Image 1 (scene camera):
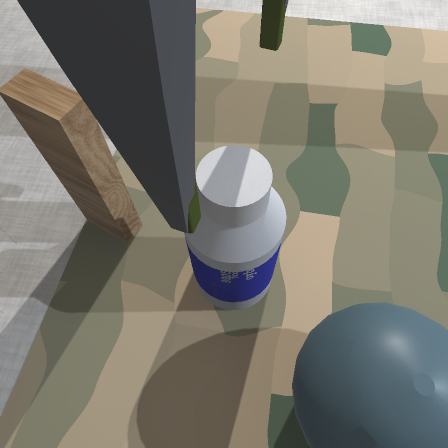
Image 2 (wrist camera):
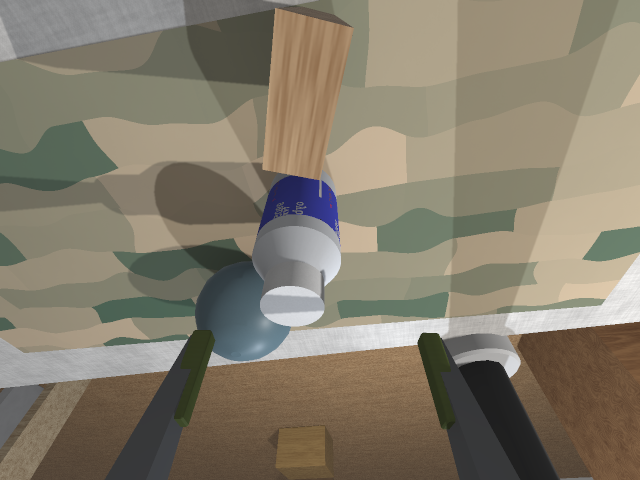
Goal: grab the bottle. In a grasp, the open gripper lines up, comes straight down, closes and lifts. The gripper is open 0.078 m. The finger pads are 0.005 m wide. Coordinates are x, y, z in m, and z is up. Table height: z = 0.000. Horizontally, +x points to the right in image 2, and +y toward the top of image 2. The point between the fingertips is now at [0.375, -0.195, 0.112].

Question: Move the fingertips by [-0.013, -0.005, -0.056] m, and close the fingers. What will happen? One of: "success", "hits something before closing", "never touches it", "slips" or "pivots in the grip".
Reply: success

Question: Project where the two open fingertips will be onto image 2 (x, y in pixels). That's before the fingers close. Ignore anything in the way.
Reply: [221, 248] and [365, 250]

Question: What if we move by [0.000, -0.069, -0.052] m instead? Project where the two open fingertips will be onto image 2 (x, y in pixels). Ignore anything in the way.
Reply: [260, 324] and [376, 325]

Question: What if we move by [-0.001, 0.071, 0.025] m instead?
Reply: [59, 223] and [553, 230]
